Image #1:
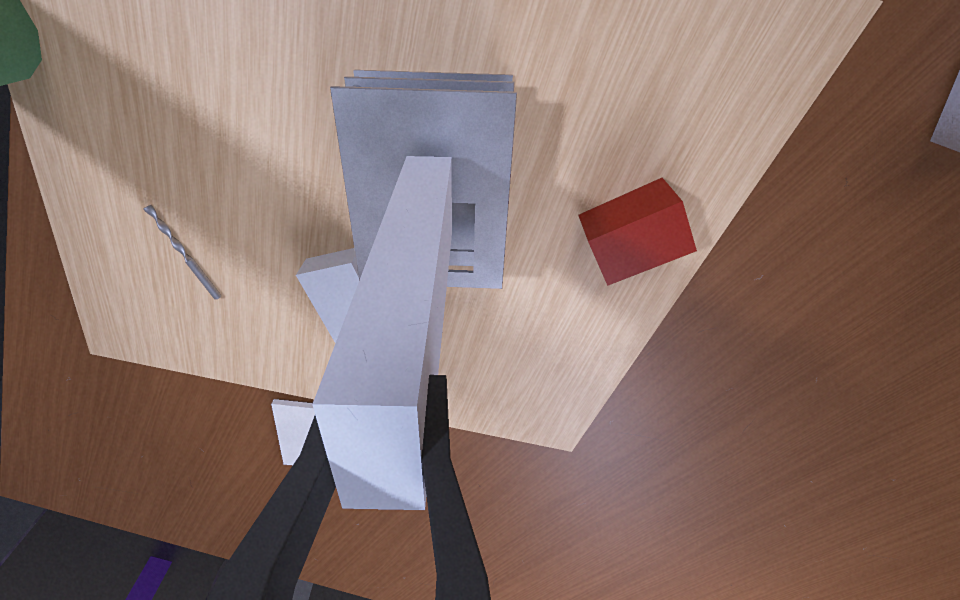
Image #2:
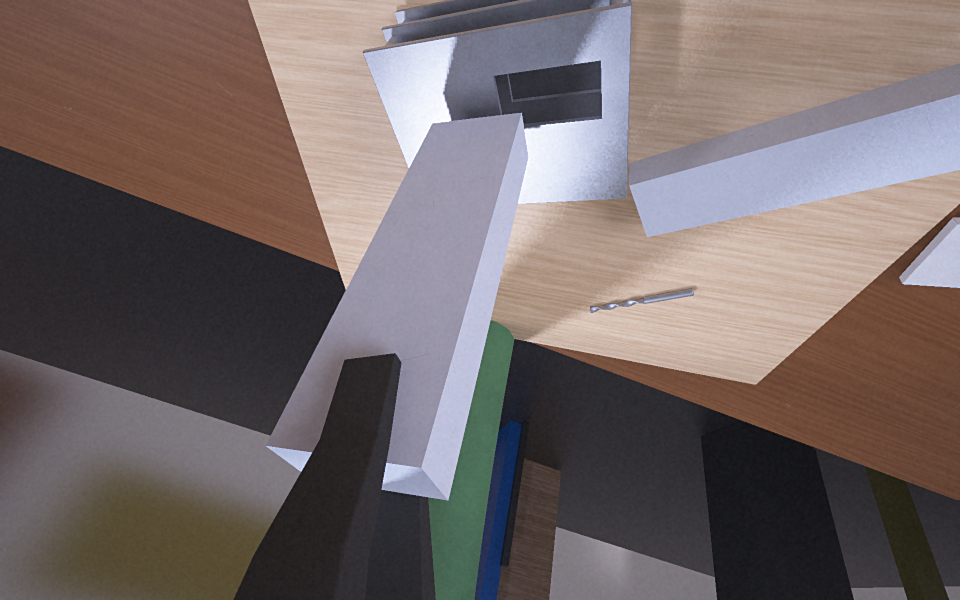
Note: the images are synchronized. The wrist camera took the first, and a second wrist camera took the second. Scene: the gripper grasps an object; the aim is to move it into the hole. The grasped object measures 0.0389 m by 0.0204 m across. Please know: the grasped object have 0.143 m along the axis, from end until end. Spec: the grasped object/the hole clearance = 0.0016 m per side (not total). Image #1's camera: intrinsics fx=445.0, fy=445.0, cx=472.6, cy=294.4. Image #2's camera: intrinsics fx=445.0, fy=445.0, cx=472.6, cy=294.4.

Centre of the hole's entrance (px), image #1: (452, 239)
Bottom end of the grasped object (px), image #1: (430, 196)
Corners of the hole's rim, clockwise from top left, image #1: (429, 201), (475, 203), (473, 272), (431, 271)
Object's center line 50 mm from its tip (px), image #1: (419, 249)
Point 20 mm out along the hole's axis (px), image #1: (449, 258)
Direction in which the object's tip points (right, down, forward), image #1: [0.01, -0.59, 0.81]
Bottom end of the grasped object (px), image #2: (480, 140)
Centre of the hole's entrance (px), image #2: (548, 97)
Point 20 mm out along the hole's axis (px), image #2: (542, 123)
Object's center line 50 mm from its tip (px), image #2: (453, 215)
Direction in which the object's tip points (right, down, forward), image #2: [0.21, -0.76, 0.62]
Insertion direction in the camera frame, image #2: [0.21, -0.77, 0.60]
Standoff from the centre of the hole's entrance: 11.2 mm
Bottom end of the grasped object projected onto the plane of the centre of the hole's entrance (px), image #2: (485, 126)
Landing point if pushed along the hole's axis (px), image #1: (432, 187)
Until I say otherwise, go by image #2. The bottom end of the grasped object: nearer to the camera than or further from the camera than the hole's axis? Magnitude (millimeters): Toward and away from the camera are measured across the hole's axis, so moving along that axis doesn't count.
Further, 20.9 mm
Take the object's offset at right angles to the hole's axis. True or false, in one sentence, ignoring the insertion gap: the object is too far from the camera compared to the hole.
True, it is too far from the camera.
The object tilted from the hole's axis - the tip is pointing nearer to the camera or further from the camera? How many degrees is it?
Further, 1°
